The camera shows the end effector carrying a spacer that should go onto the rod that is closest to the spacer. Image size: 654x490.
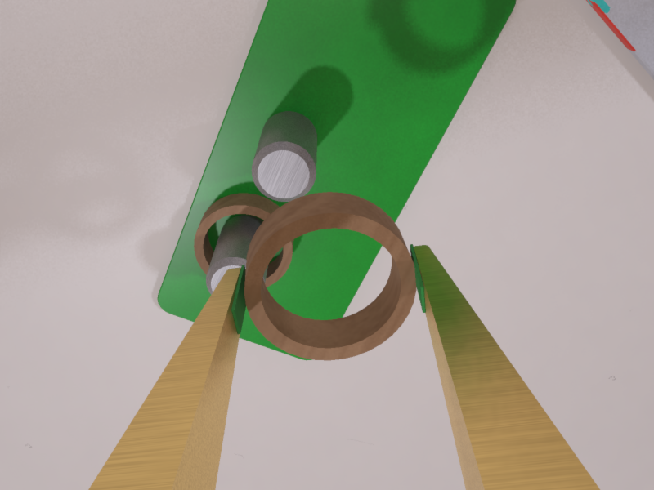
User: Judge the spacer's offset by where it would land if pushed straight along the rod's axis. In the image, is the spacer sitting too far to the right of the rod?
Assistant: Yes

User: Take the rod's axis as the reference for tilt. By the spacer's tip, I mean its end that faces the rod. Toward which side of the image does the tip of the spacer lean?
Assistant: Left
